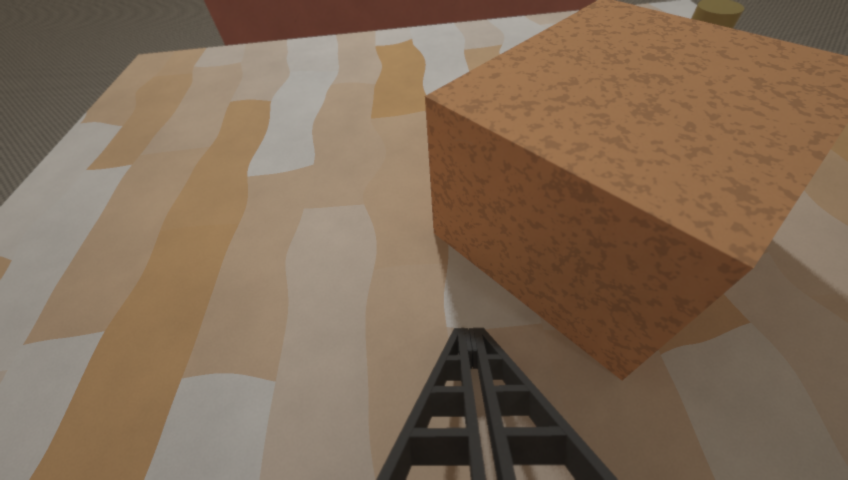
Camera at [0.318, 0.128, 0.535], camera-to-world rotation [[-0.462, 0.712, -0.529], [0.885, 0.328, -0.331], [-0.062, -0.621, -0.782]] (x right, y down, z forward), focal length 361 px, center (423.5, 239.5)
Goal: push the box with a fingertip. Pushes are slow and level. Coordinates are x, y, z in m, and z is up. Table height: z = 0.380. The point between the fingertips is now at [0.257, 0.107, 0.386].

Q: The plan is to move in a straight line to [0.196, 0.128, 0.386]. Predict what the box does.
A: It slides along with almost no turn.
